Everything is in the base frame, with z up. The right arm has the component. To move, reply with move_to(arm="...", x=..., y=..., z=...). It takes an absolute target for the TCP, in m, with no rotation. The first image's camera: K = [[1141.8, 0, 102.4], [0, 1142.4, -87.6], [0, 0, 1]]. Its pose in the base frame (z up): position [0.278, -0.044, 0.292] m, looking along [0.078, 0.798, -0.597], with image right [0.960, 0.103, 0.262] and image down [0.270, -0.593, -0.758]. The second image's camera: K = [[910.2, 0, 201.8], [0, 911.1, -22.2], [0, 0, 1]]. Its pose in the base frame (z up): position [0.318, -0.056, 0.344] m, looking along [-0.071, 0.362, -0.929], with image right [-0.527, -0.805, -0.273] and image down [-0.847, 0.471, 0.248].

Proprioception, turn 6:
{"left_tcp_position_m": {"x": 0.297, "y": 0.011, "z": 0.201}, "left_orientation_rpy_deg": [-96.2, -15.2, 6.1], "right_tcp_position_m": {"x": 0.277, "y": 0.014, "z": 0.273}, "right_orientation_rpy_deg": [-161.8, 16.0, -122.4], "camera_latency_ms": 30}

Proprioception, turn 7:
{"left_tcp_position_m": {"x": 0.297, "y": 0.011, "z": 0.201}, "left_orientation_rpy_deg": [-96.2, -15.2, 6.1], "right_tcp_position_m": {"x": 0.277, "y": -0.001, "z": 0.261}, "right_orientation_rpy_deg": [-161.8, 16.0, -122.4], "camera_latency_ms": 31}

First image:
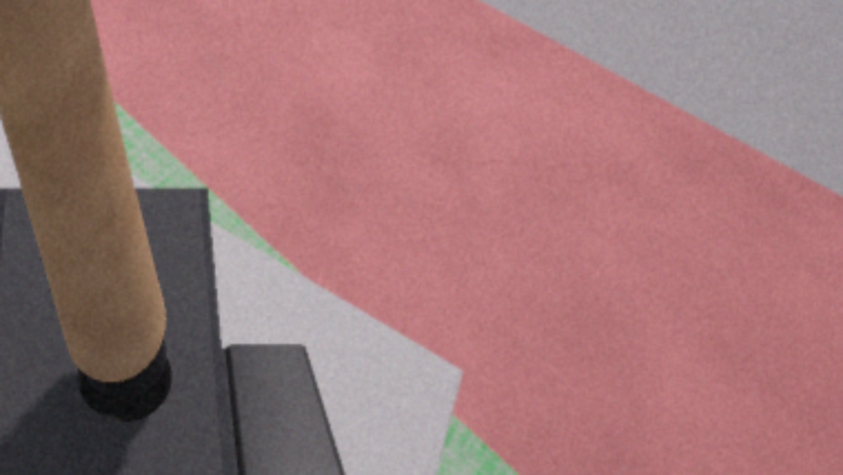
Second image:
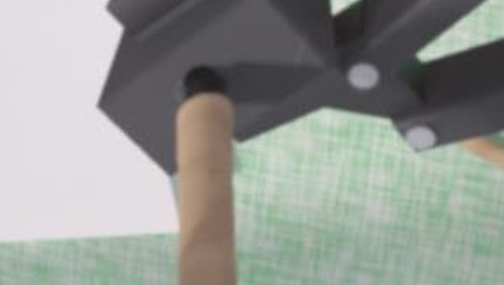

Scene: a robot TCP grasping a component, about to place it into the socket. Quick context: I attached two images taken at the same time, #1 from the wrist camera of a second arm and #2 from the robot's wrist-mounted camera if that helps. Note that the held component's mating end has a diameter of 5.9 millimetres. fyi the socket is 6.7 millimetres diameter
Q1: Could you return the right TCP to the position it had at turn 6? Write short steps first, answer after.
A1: Now at {"x": 0.277, "y": -0.001, "z": 0.261}
Move by {"x": 0.000, "y": 0.015, "z": 0.012}
x: 0.277 + 0.000 = 0.277
y: -0.001 + 0.015 = 0.014
z: 0.261 + 0.012 = 0.273
Answer: move_to(arm="right", x=0.277, y=0.014, z=0.273)
